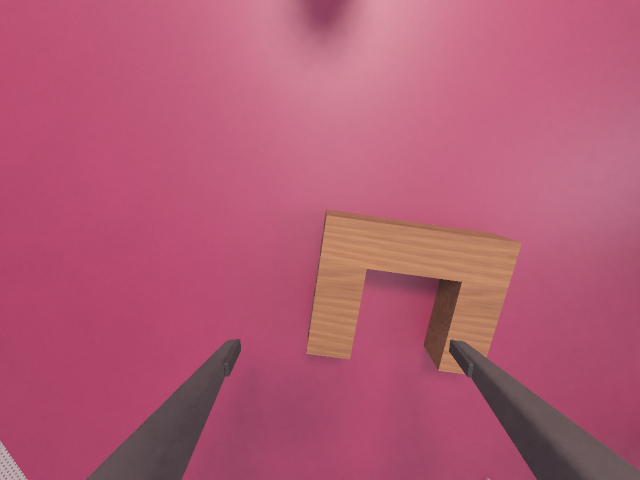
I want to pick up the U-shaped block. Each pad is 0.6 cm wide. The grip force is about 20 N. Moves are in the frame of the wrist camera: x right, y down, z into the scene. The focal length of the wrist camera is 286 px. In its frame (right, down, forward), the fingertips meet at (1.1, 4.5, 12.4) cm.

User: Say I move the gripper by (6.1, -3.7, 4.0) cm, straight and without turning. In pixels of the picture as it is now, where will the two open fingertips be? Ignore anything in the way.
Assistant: (366, 254) and (524, 254)

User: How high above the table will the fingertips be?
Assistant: 1.3 cm

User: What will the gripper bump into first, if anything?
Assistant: The U-shaped block

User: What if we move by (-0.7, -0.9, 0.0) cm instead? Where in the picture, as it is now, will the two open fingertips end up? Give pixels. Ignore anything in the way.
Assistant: (225, 322) and (433, 323)

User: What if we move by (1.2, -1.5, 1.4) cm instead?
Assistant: (274, 303) and (460, 303)

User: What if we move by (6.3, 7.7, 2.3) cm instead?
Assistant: (376, 478) and (553, 479)

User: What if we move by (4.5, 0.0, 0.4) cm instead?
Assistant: (344, 341) and (547, 342)

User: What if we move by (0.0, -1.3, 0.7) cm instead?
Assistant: (245, 310) and (442, 310)

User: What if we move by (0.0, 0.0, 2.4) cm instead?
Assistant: (253, 327) and (428, 328)

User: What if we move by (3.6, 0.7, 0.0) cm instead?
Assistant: (325, 361) and (534, 362)
